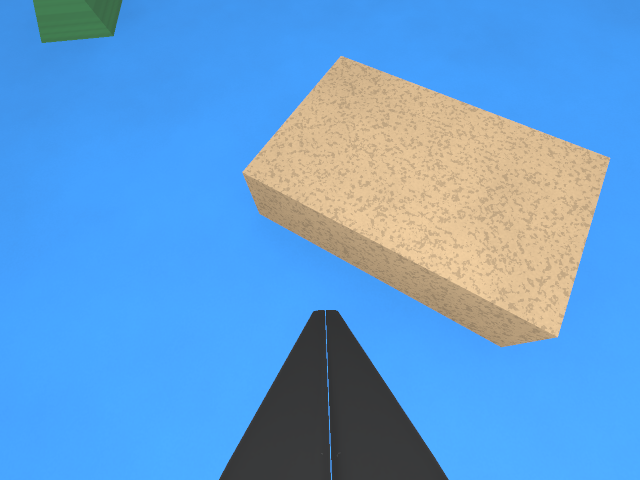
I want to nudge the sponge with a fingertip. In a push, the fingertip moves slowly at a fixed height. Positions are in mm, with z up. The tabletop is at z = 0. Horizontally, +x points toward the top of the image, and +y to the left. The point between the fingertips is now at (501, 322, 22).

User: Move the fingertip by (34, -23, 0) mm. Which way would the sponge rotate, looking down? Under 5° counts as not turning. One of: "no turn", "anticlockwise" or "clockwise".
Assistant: no turn
